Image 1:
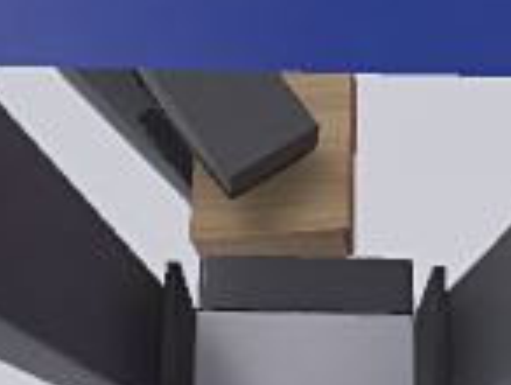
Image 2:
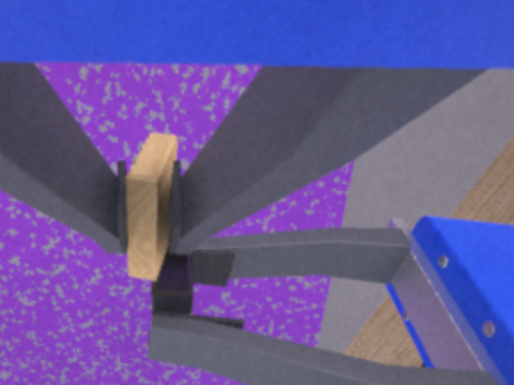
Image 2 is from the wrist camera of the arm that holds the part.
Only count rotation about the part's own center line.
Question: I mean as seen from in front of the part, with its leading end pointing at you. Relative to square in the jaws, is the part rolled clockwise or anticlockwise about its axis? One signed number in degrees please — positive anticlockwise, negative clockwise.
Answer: 14.1
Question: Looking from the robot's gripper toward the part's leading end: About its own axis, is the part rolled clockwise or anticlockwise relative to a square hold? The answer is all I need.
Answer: clockwise
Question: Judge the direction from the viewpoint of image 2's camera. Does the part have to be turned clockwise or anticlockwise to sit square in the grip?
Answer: anticlockwise
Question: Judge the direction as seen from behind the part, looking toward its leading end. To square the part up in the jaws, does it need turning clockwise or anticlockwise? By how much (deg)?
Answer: 14.1° anticlockwise
